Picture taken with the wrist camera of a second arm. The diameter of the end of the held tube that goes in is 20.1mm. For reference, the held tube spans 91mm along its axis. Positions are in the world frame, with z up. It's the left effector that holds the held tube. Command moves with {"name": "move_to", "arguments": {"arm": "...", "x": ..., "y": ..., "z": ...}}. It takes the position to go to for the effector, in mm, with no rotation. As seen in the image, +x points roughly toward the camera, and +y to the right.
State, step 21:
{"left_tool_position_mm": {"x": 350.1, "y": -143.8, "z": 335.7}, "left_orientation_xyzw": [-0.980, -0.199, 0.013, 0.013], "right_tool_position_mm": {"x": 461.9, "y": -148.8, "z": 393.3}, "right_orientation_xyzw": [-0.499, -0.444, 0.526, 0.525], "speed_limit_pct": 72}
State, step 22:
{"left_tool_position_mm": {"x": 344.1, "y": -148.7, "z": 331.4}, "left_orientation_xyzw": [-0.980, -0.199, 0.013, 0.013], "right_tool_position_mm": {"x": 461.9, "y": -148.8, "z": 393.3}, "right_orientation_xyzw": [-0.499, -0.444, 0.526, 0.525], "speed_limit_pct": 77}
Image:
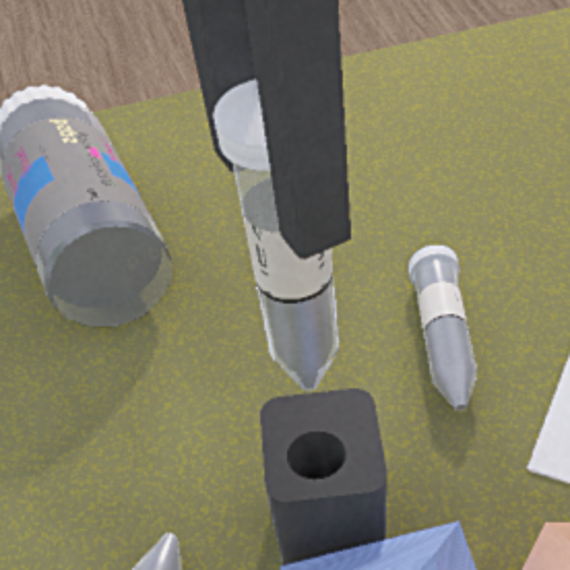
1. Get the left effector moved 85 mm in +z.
{"name": "move_to", "arguments": {"arm": "left", "x": 344.1, "y": -148.7, "z": 416.4}}

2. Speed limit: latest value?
77%

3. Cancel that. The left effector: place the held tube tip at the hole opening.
{"name": "move_to", "arguments": {"arm": "left", "x": 343.2, "y": -149.1, "z": 293.2}}
